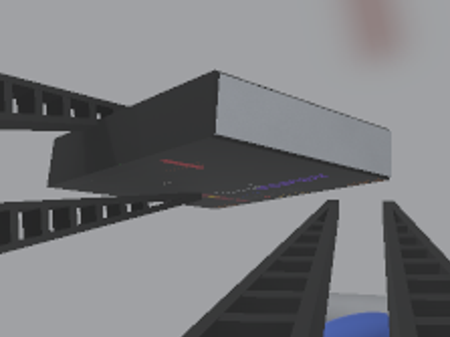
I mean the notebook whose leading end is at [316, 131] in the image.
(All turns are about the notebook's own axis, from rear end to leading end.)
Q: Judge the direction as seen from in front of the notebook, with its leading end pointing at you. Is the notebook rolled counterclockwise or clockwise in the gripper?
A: Clockwise
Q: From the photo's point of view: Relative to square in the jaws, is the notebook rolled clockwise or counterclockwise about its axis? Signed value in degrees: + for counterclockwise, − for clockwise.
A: -11
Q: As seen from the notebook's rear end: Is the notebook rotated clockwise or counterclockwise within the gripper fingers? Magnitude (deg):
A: Counterclockwise, 11 deg
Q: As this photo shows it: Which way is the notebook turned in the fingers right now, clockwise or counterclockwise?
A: Clockwise
